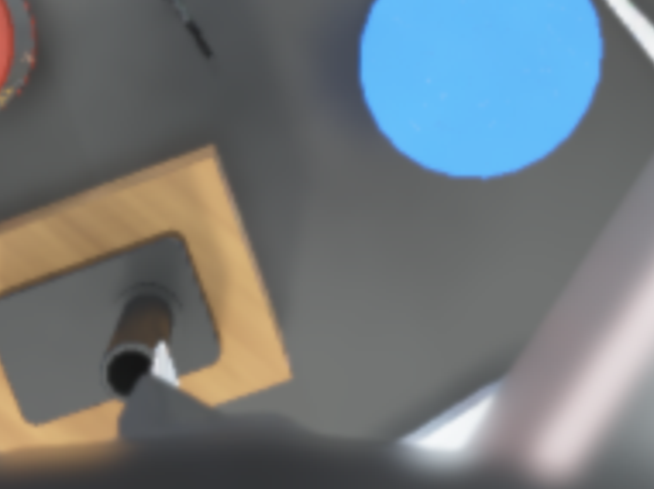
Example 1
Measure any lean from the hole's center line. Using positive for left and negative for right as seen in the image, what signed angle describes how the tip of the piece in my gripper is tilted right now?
3.4°

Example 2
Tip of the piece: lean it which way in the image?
Right

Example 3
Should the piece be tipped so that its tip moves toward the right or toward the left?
Its tip should move toward the right.

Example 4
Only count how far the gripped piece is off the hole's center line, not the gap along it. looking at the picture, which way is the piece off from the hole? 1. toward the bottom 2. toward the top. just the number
2

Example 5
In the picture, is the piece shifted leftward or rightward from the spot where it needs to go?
It's shifted rightward.

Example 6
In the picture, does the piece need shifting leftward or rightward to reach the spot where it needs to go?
It needs shifting leftward.

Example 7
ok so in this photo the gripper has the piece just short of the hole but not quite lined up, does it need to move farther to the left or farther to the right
farther to the left
